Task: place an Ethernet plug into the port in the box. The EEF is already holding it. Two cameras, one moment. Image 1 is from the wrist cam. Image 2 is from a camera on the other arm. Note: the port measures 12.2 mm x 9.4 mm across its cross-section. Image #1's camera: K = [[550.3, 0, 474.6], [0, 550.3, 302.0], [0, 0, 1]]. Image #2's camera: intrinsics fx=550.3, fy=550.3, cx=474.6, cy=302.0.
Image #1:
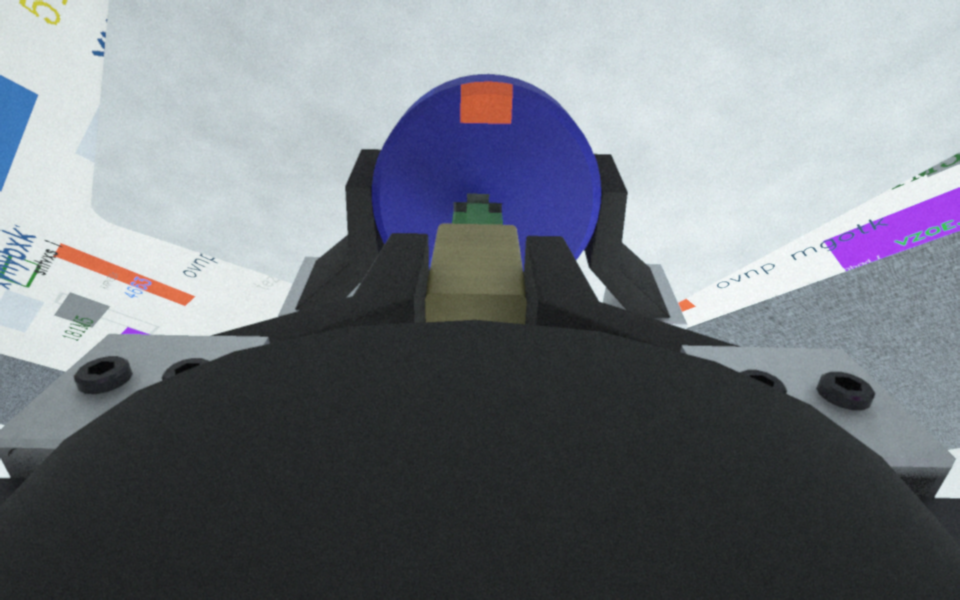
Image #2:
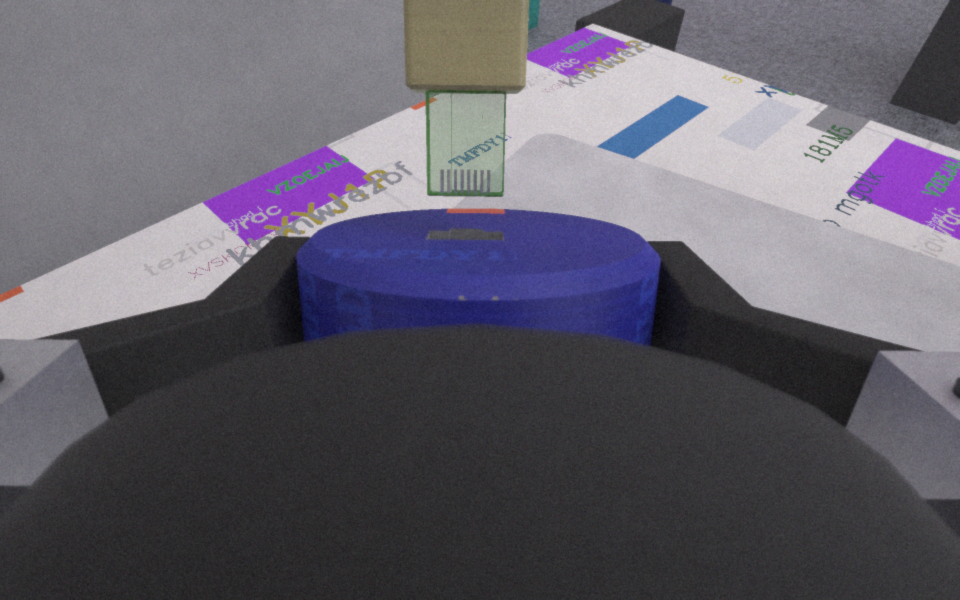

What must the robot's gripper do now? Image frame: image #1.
It's lined up and straight, so push it straight in.
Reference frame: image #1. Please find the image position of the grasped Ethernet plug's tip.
(477, 225)
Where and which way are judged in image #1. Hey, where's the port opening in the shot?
(477, 216)
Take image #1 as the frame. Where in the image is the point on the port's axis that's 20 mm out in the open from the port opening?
(477, 246)
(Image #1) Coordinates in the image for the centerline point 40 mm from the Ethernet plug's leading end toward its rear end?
(475, 304)
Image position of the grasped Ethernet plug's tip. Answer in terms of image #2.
(465, 194)
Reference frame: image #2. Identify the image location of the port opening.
(465, 235)
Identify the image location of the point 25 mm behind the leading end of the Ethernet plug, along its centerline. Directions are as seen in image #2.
(466, 17)
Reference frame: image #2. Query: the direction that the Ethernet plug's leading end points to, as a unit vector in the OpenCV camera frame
[-0.01, 0.95, 0.31]
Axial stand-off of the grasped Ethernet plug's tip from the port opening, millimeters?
6.6 mm
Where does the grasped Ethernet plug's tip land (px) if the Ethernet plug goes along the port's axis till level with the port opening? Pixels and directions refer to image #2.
(465, 235)
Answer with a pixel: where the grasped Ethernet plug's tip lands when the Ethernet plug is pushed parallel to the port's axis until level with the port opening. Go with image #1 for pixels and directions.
(477, 216)
